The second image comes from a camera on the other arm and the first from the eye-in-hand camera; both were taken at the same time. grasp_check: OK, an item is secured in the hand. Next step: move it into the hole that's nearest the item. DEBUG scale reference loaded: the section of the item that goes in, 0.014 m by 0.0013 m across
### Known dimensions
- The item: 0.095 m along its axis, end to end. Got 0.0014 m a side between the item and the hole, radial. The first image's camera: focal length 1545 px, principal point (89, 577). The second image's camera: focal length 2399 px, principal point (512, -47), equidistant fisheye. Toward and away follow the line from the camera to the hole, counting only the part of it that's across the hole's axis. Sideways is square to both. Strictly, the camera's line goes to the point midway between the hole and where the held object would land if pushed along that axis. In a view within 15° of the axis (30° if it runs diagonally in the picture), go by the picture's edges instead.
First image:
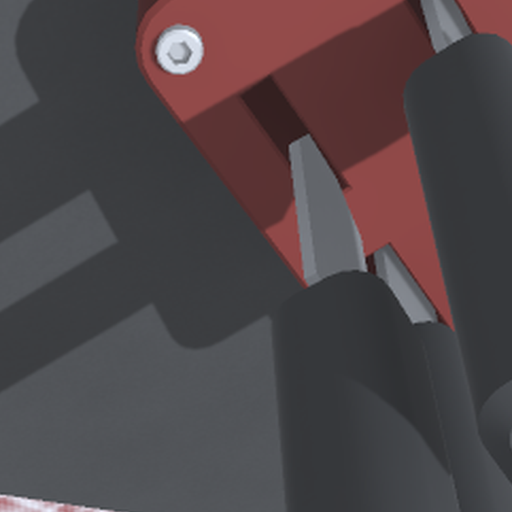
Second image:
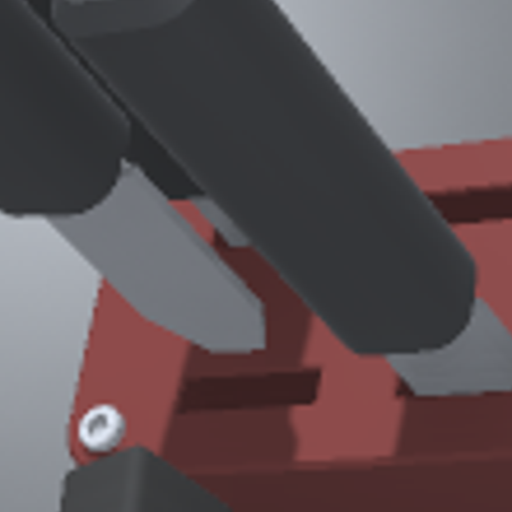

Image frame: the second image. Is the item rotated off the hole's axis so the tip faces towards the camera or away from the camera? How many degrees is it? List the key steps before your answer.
Tip at (238, 347)
30 mm back along its center line: (98, 201)
If it were straight, that would be at (97, 204)
The difference has a component of 1.3 px away from the camera
At about 7.32 px/mm, that's 1.3 / 7.32 = 0.2 mm
Its tail end leans asin(0.2 / 30) = 0° that way
So: 0°

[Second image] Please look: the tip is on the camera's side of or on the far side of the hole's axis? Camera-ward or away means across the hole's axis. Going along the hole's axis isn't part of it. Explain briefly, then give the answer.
The second image: tip at (238, 347), hole at (247, 389)
The first image: tip at (320, 158), hole at (295, 143)
Let g be the gap along the axis, d the offset away from the second image's camera, and s the offset to the right in the second image
s ≈ 2.5 mm
In the second image it looks 3.8 mm out along the axis: 0.63 g + 0.77 d - 0.01 s = 3.8
In the first image it looks 2.0 mm out along the axis: 0.45 g - 0.86 d + 0.23 s = 2.0
Solving: g = 4.9 mm, d = 0.9 mm
So: Far side
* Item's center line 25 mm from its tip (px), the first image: (337, 274)
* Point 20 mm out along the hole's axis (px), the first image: (304, 231)
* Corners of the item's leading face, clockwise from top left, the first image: (303, 136), (308, 134), (337, 179), (332, 182)
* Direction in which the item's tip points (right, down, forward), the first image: [0.04, -0.67, 0.75]
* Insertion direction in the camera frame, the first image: [0.05, -0.67, 0.74]
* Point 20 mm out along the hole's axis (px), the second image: (158, 300)
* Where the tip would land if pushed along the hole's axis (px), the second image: (258, 368)
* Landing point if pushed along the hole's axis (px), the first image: (318, 138)

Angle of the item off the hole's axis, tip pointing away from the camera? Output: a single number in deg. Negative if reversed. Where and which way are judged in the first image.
0

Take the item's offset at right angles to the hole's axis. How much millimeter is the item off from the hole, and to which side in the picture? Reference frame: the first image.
2.6 mm to the right

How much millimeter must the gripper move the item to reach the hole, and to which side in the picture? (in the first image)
2.6 mm to the left
